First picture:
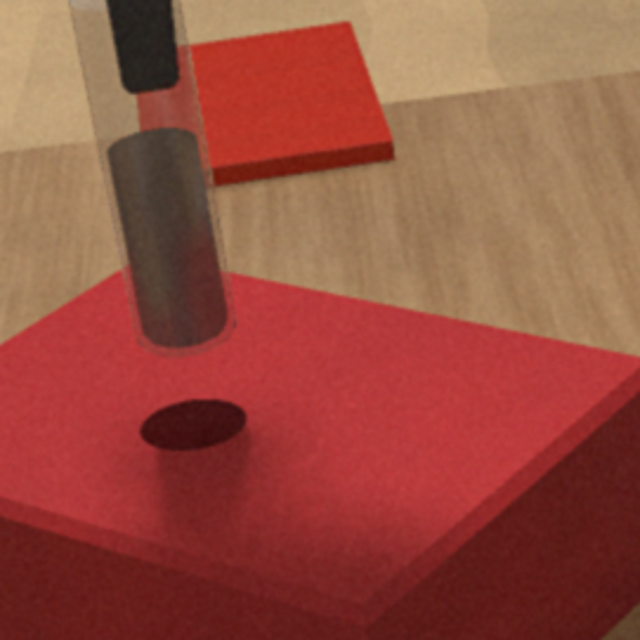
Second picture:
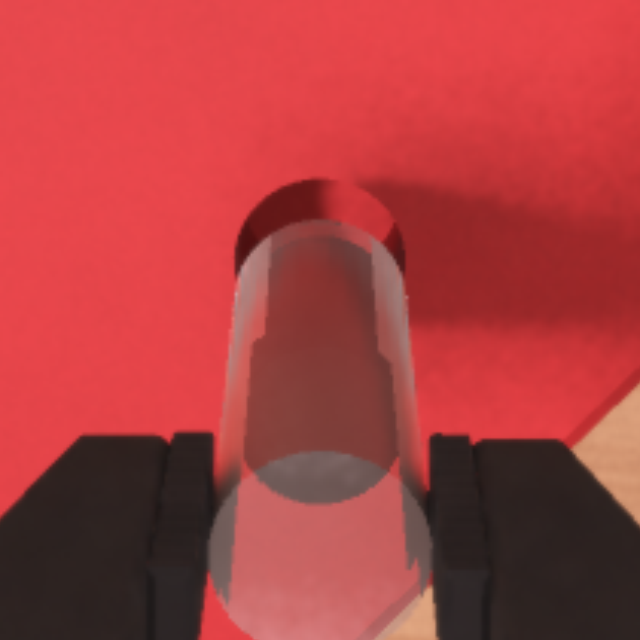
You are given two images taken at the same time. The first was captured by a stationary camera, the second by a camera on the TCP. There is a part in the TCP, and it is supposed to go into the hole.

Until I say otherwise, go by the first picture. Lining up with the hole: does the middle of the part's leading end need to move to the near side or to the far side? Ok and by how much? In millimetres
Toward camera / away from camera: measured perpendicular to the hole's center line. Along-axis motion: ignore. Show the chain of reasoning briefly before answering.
The first picture: leading end at [187, 335], hole at [193, 424]
The second picture: leading end at [320, 296], hole at [319, 261]
Let g be the gap along the axis, d the offset away from the first picture's camera, and s the offset to the right in the first picture
s ≈ 0.9 mm
In the first picture it looks 10.5 mm out along the axis: 0.89 g + 0.46 d = 10.5
In the second picture it looks 0.1 mm across the axis (right is positive): -1.0 d = 0.1
Solving: g = 11.8 mm, d = -0.1 mm
Final answer: Far side, 0.1 mm
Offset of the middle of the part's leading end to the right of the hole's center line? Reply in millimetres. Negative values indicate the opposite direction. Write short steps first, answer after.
Leading end at [187, 335], hole at [193, 424]
Gap along the axis ≈ 11.9 mm
Pushed straight in, it lands at [201, 423]
Its miss has a component of 7.6 px right
Scale that way ≈ 8.28 px/mm
Offset = 7.6 / 8.28 = 0.9 mm
Final answer: 0.9
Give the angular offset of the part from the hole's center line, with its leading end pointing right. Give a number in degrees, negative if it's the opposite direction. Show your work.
Leading end at [187, 335]
30 mm back along its center line: [143, 98]
If it were straight, that would be at [150, 96]
The difference has a component of 8.0 px left
At about 8.91 px/mm, that's 8.0 / 8.91 = 0.9 mm
Its back end leans asin(0.9 / 30) = 2° that way, so its leading end points right
Final answer: 2
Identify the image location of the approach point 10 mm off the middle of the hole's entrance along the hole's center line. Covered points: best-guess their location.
[182, 350]
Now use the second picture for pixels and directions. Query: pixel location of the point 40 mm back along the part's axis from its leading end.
[320, 534]
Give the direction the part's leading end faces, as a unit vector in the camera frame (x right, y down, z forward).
[-0.04, -0.23, 0.97]
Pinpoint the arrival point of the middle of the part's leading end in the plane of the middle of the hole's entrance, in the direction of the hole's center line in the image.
[321, 250]
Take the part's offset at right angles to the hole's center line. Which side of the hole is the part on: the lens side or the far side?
the lens side
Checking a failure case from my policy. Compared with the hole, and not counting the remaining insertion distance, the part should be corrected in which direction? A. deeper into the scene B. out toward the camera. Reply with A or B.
A
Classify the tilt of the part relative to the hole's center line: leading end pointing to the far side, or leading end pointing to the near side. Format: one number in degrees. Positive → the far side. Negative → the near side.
-2
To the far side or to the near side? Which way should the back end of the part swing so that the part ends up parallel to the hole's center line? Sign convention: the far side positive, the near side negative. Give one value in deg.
-2
